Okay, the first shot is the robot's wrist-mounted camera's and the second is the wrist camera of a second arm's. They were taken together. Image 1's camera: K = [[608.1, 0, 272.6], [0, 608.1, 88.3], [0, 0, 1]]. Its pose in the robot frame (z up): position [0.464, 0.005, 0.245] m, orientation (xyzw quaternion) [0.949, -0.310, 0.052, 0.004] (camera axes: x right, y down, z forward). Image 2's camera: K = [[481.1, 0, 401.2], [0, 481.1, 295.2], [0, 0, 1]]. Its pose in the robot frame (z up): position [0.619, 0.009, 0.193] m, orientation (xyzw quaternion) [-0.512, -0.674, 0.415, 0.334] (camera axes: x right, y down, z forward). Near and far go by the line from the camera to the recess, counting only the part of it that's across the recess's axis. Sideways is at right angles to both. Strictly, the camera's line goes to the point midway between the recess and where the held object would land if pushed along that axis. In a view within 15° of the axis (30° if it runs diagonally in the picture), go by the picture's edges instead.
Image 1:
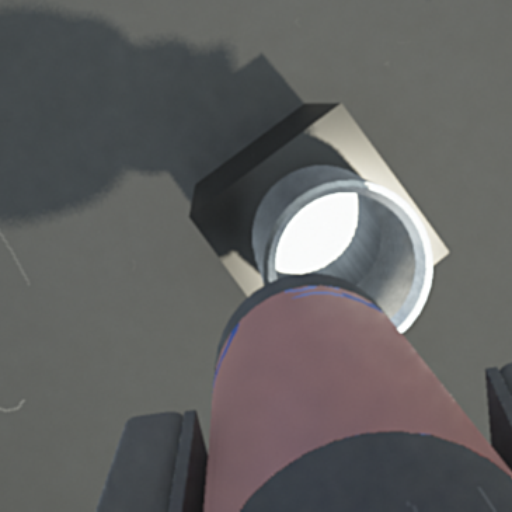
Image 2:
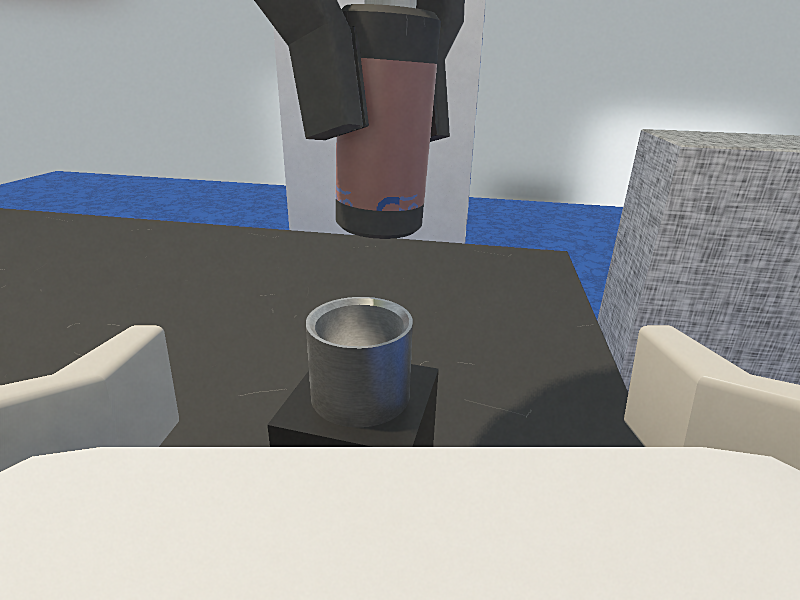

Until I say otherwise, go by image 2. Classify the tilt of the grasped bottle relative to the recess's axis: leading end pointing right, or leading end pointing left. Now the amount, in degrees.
Left, 3°

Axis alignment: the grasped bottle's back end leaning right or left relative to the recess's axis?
Right

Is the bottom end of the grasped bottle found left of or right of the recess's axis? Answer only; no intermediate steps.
Right

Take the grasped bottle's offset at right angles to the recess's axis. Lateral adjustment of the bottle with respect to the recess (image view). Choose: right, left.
Left

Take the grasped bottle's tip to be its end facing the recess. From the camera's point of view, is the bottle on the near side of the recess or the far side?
The far side.
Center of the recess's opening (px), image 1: (348, 266)
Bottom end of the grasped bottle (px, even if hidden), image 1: (307, 362)
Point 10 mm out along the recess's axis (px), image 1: (359, 279)
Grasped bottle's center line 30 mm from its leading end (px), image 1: (335, 455)
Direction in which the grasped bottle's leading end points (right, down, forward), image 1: [-0.07, 0.05, 1.00]
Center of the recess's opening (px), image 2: (359, 320)
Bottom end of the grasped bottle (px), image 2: (378, 226)
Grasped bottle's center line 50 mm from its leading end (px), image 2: (386, 82)
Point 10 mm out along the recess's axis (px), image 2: (359, 296)
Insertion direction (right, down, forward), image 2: [-0.02, 0.90, 0.43]
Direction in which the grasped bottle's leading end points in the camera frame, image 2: [-0.07, 0.90, 0.43]
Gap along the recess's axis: 32.1 mm
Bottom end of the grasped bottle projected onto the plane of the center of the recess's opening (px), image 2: (378, 302)
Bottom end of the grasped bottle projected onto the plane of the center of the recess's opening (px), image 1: (285, 303)

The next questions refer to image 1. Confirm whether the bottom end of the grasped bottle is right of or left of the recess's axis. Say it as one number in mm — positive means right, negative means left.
-16.9

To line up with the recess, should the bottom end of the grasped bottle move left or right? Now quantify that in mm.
Right, 16.9 mm
